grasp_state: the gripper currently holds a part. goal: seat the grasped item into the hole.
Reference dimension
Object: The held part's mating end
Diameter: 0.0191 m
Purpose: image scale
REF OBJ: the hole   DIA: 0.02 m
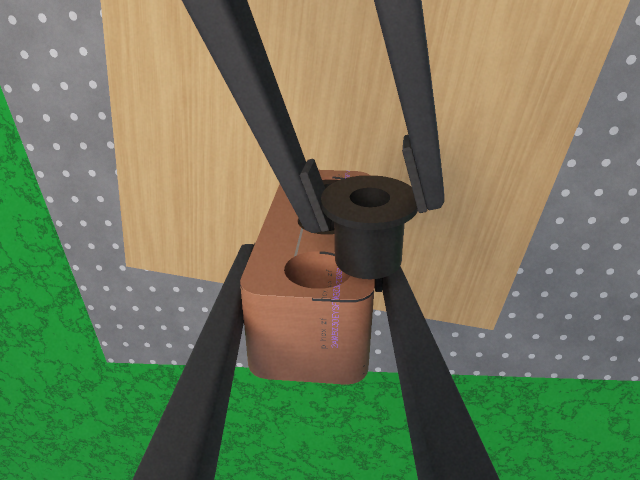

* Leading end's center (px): [368, 258]
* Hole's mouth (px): [318, 268]
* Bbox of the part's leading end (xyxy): [335, 239, 401, 279]
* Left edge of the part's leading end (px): [335, 258]
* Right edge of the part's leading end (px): [401, 258]
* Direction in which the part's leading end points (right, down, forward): [0.03, 0.83, 0.56]
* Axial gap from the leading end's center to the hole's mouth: 5 mm
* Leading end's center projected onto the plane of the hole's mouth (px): [367, 271]
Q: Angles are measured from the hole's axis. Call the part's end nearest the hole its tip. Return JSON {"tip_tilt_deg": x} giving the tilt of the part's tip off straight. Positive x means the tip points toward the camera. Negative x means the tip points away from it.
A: {"tip_tilt_deg": -4}
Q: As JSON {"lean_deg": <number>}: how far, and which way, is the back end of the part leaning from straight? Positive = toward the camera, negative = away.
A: {"lean_deg": 4}
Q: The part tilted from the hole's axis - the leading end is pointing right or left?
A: Right
